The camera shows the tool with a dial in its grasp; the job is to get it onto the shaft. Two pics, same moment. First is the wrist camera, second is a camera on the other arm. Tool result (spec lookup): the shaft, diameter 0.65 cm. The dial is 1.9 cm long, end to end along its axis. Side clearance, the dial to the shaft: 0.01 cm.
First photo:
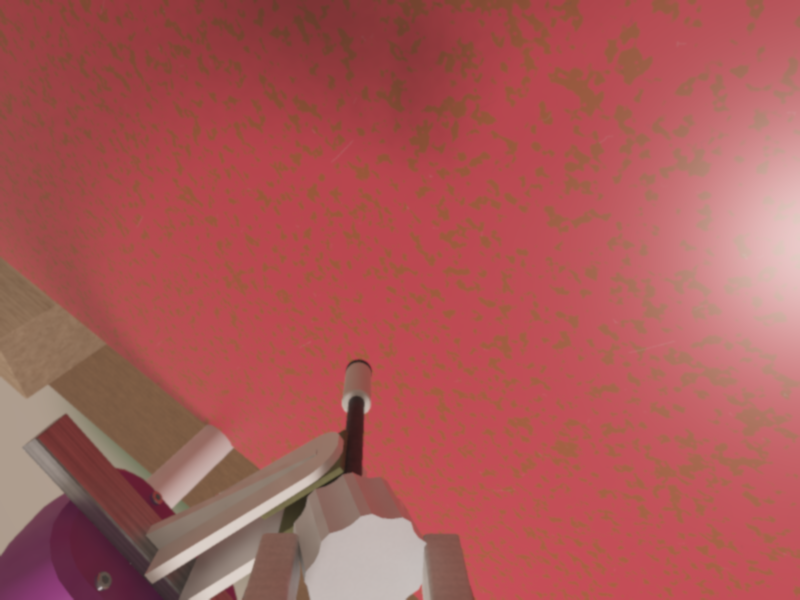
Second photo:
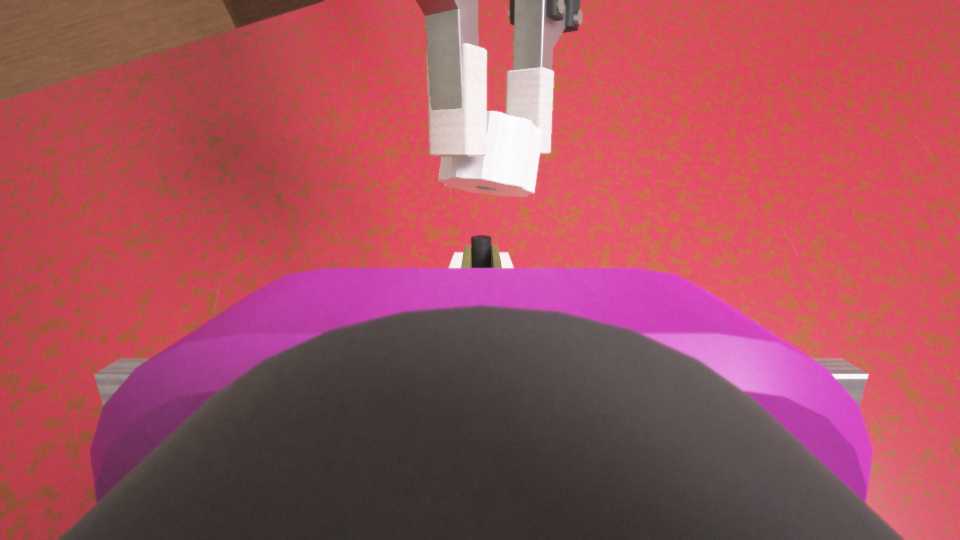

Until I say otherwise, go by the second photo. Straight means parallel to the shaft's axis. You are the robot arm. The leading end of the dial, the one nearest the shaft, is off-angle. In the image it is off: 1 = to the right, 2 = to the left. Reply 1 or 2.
2
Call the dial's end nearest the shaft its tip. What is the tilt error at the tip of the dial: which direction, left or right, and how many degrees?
Left, 8°
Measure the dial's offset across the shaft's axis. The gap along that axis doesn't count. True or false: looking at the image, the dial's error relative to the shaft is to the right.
True
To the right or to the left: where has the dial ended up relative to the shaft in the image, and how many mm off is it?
To the right, 1 mm
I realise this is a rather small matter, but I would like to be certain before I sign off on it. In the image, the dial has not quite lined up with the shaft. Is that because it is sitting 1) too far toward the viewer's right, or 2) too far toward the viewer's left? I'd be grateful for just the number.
1
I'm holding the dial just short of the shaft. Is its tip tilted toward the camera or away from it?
Toward the camera.
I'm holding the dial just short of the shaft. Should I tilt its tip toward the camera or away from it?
Away from the camera.
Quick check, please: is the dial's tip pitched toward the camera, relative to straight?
Yes
